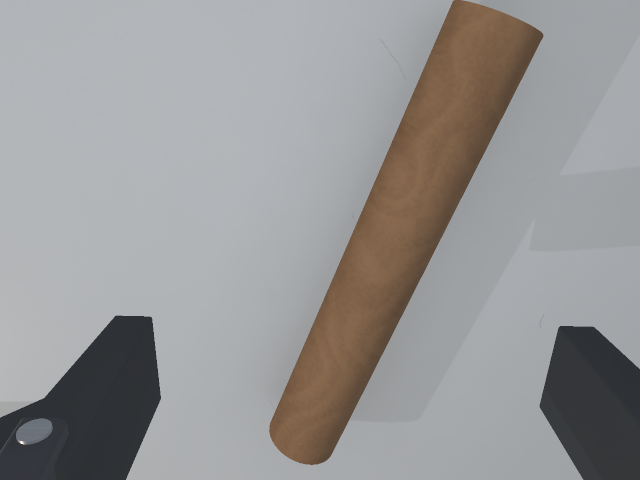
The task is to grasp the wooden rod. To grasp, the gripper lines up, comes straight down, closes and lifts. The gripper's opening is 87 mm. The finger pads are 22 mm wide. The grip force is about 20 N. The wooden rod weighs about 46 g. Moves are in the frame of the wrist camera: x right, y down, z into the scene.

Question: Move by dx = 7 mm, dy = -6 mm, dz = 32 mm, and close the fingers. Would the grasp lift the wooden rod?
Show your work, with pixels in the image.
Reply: Open fingertips: (218, 310) and (522, 318)
Their height above the table: 33 mm
Way in: clear.
Between the pads: nothing. They close 8 mm short of it.
Answer: No

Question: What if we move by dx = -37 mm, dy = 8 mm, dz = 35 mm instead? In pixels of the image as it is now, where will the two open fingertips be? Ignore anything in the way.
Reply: (66, 358) and (366, 364)
